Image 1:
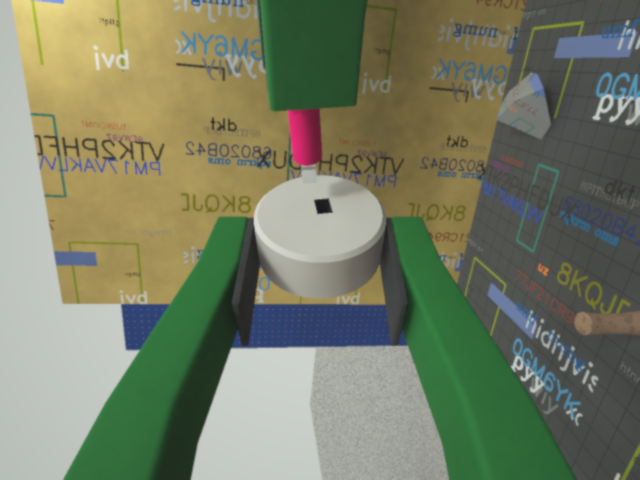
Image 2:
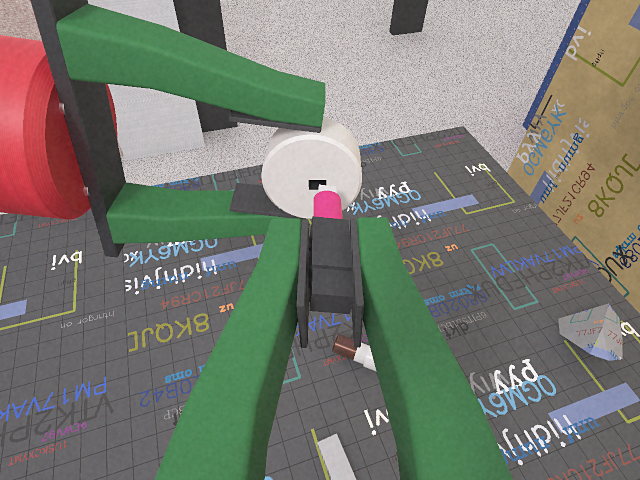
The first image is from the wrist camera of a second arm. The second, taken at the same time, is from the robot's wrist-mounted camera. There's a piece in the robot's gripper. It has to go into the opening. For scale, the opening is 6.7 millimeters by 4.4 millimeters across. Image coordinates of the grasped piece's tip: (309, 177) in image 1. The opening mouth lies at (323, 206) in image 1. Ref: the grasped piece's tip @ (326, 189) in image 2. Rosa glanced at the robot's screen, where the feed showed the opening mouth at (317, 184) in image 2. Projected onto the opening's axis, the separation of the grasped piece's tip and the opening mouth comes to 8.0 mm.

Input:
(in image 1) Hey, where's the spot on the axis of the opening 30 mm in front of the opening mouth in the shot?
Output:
(324, 109)
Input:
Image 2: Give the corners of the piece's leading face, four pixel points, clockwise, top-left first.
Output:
(318, 184), (335, 186), (334, 195), (317, 193)
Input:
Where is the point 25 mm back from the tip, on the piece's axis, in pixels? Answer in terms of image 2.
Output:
(328, 232)
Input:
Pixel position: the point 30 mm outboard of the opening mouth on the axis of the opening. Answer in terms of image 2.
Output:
(314, 237)
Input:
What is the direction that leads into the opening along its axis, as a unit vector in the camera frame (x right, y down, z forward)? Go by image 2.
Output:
[0.03, -0.67, 0.74]
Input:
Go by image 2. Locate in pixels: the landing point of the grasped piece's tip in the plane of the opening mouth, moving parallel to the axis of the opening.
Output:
(327, 177)
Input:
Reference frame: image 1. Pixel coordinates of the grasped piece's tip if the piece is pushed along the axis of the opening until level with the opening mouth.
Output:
(310, 199)
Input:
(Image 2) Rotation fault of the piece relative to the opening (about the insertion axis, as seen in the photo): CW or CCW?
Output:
CW
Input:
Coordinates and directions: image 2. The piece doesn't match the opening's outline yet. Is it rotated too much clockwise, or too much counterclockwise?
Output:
It's rotated too much clockwise.
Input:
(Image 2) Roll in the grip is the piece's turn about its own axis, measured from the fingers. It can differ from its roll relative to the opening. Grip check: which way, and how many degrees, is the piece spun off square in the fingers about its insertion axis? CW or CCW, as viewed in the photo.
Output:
CW 9°
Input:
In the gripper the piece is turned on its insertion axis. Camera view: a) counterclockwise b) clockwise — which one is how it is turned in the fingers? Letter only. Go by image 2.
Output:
b
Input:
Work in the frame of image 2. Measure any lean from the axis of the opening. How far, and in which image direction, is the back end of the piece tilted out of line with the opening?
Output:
2° to the right
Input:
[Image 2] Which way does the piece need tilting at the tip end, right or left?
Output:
Right
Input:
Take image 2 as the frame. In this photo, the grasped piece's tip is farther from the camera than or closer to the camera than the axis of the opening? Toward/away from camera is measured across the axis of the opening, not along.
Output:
closer
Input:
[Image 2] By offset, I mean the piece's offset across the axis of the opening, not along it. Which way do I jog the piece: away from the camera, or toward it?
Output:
away
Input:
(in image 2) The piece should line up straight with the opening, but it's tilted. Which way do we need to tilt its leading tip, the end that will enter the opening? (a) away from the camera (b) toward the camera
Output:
b
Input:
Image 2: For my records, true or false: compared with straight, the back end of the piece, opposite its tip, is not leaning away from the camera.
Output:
True
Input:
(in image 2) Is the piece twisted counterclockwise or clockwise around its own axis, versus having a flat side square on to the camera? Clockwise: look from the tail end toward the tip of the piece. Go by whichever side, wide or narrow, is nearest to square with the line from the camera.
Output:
clockwise
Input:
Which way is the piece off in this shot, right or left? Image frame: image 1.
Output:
It's off to the left.
